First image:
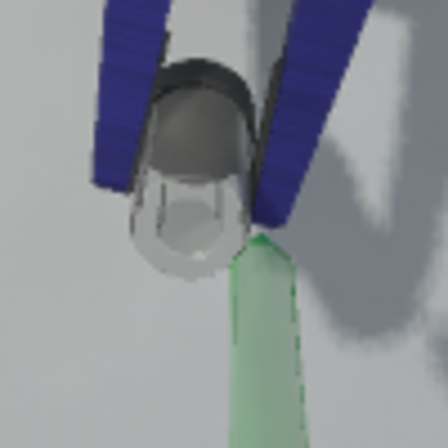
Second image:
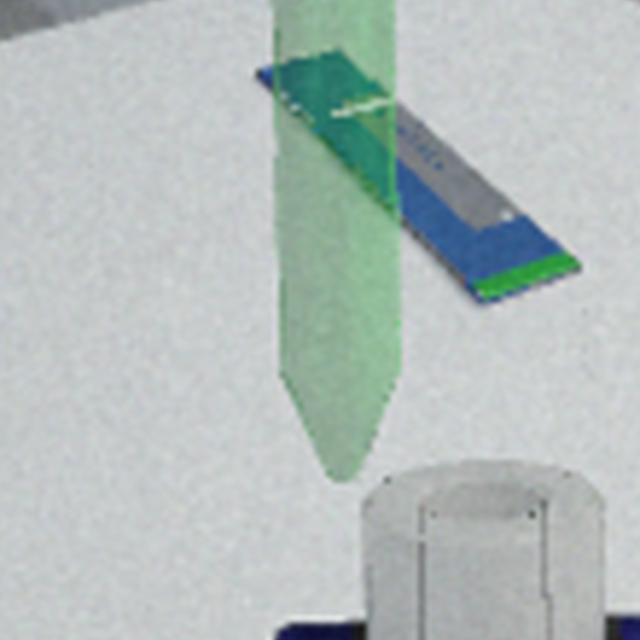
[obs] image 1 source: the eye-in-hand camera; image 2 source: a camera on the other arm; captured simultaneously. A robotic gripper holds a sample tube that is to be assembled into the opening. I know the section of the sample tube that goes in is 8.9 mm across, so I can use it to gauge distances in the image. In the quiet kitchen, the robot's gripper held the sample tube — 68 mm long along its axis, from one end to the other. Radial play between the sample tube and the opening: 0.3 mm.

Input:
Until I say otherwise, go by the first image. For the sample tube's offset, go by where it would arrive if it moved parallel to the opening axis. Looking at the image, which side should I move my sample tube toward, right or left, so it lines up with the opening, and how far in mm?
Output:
Left, 10.5 mm

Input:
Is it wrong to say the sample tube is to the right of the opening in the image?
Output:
No

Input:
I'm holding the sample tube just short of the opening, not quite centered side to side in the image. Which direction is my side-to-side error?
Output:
Rightward.
